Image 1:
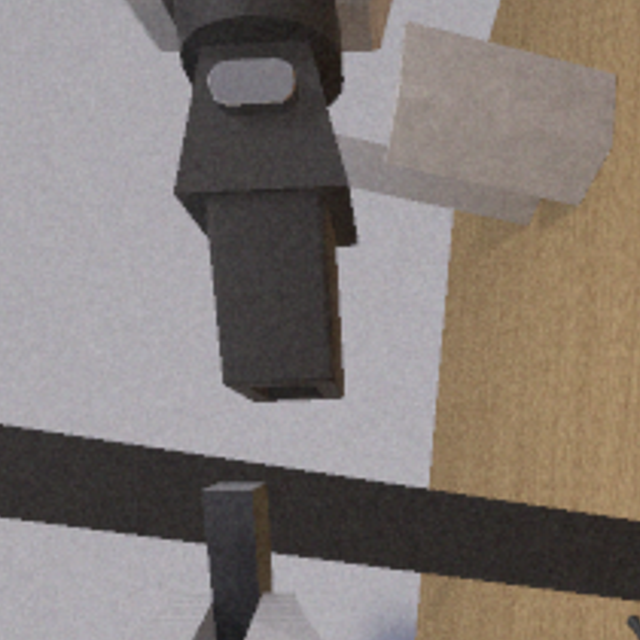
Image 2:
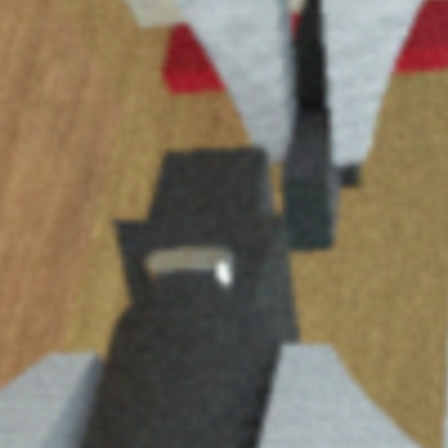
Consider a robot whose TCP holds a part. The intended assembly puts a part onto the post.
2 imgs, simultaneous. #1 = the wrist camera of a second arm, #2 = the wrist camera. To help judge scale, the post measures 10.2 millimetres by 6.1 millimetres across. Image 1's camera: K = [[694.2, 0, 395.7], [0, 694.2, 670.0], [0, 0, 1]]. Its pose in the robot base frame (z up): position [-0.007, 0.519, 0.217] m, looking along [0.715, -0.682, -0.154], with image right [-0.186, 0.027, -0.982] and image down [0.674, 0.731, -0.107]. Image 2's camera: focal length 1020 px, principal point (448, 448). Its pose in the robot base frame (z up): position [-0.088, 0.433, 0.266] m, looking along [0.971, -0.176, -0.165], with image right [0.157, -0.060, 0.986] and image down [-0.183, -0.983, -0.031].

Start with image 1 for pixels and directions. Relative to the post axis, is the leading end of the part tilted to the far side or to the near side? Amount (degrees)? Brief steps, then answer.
If it were straight, the part would be seen about 92° from end-on
It's seen about 97° from end-on
Its back end leans 97 - 92 = 5° to the far side, so its leading end points to the near side
Final answer: Near side, 5°

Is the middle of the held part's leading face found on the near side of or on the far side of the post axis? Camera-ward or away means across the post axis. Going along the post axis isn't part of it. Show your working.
Image 1: leading end at (289, 392), post at (235, 486)
Image 2: leading end at (225, 209), post at (307, 216)
Let g be the gap along the axis, d the offset away from image 1's camera, and s the offset to the right in image 1
s ≈ 7.1 mm
In image 1 it looks 10.3 mm out along the axis: 1.0 g + 0.09 d = 10.3
In image 2 it looks 1.1 mm out along the axis: 0.42 g + 0.83 d + 0.38 s = 1.1
Solving: g = 11.0 mm, d = -7.5 mm
Final answer: Near side

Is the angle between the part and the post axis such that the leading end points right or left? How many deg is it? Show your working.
Leading end at (289, 392)
30 mm back along its center line: (265, 86)
If it were straight, that would be at (273, 72)
The difference has a component of 7.6 px left
At about 9.91 px/mm, that's 7.6 / 9.91 = 0.8 mm
Its back end leans asin(0.8 / 30) = 2° that way, so its leading end points right
Final answer: Right, 2°
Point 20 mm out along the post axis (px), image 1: (222, 313)
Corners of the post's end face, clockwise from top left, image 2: (279, 180), (327, 178), (333, 251), (288, 252)
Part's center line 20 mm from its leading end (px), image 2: (210, 304)
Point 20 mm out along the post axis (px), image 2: (295, 288)
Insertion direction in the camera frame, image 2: [-0.04, -0.60, 0.80]
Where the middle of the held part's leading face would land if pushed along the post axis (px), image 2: (236, 173)
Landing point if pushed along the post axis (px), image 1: (294, 490)
